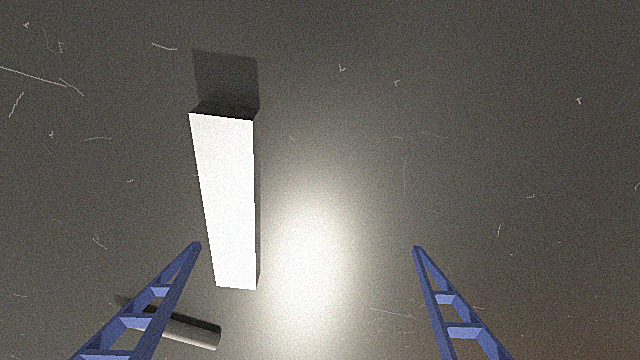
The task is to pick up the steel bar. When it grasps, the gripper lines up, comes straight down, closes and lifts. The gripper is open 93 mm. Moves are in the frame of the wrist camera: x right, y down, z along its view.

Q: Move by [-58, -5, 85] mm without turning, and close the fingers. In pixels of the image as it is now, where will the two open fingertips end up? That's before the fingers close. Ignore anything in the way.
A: [173, 211] and [295, 213]

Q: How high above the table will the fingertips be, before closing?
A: 13 mm

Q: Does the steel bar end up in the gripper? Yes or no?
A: Yes

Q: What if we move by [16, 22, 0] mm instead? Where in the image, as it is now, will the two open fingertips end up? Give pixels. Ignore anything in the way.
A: [236, 293] and [448, 299]

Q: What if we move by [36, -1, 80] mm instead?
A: [297, 218] and [424, 220]

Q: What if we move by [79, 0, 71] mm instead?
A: [356, 220] and [490, 222]
